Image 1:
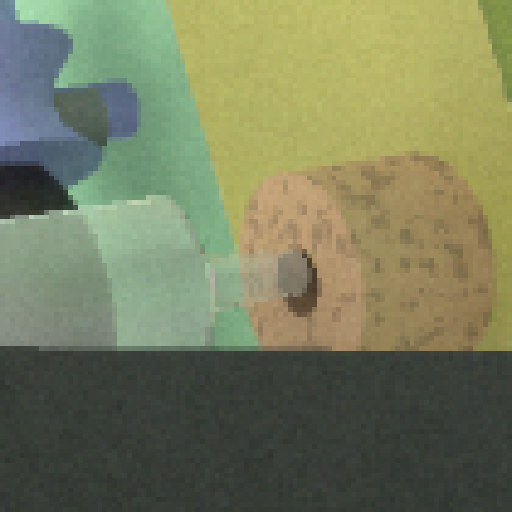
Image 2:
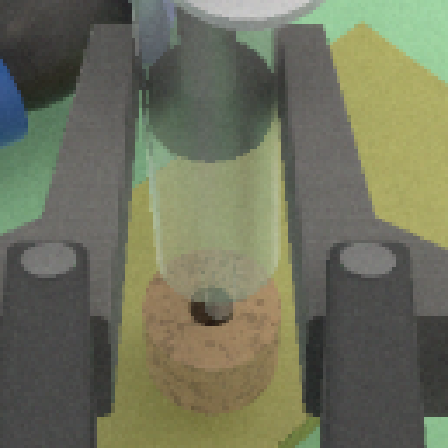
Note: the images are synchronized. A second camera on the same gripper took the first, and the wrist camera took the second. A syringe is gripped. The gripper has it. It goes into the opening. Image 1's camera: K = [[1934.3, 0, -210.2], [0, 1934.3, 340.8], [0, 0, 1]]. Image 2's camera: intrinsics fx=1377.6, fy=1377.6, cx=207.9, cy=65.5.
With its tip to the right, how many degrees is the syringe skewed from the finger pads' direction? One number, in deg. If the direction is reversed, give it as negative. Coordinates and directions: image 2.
2

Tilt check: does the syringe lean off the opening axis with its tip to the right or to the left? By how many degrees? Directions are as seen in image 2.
2 degrees right

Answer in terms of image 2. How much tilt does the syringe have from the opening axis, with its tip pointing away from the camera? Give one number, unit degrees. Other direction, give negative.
-5

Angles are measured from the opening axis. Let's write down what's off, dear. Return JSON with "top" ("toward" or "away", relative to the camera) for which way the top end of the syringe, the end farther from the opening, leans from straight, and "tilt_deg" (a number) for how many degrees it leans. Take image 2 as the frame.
{"top": "away", "tilt_deg": 5}
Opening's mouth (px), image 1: (298, 281)
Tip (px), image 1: (298, 271)
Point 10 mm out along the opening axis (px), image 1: (196, 298)
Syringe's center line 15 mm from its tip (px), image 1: (136, 296)
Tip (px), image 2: (220, 307)
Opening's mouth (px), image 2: (212, 306)
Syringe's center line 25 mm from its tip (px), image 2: (214, 188)
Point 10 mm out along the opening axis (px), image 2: (212, 267)
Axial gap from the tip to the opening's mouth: 0.3 mm
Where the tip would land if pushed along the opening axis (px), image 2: (220, 308)
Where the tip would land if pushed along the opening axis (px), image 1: (301, 270)

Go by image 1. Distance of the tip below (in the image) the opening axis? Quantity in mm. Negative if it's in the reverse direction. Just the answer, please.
-0.8

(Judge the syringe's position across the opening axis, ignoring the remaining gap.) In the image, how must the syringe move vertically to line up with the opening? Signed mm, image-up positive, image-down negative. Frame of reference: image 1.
-0.8 mm
